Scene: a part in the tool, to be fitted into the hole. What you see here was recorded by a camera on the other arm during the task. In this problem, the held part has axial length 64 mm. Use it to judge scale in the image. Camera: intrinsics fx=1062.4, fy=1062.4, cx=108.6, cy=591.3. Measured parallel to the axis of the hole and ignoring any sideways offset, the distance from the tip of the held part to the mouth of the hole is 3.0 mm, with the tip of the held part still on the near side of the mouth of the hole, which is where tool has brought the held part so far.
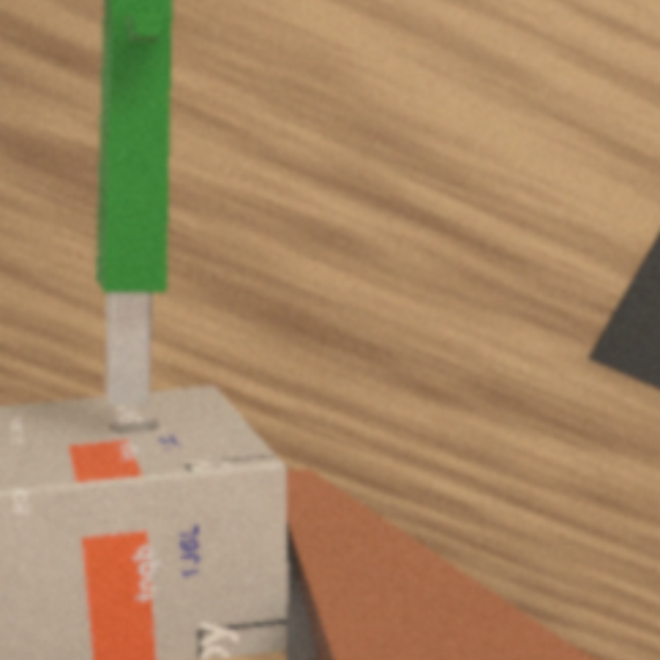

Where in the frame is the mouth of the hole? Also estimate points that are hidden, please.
(134, 425)

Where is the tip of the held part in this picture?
(126, 400)

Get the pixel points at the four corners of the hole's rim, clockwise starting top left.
(109, 422), (153, 418), (159, 429), (113, 434)

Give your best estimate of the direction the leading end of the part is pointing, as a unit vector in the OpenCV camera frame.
[-0.02, 0.92, 0.39]

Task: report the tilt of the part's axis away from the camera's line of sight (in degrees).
77

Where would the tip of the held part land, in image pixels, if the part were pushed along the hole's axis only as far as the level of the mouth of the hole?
(129, 432)

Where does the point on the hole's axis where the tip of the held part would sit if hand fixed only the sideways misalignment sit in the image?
(131, 394)

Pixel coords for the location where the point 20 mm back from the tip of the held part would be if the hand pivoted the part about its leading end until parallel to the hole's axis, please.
(109, 165)

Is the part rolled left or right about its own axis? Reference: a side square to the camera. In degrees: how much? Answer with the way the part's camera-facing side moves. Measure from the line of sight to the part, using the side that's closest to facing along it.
Can't tell exactly from this view: somewhere between 11° left and 20° right. A closer look or another angle would help.

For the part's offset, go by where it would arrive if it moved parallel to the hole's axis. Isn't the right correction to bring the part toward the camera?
No

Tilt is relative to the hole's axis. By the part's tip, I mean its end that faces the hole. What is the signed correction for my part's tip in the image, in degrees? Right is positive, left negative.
6°

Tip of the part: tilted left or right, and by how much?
Left by 6°

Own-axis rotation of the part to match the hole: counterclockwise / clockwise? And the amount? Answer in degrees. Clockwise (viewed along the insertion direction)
Hard to tell from this view: probably between 17° clockwise and 14° counterclockwise. A closer look or another angle would help.
